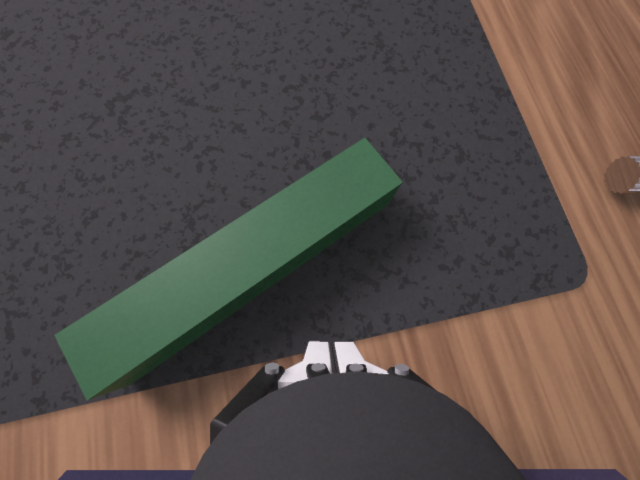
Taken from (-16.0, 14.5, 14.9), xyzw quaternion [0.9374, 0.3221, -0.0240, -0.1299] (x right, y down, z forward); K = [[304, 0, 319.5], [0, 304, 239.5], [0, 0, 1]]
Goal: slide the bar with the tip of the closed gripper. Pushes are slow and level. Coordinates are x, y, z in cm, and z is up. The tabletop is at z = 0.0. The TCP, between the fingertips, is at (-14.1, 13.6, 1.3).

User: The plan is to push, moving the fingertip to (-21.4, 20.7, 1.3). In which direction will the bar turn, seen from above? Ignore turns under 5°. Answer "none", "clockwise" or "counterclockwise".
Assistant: counterclockwise
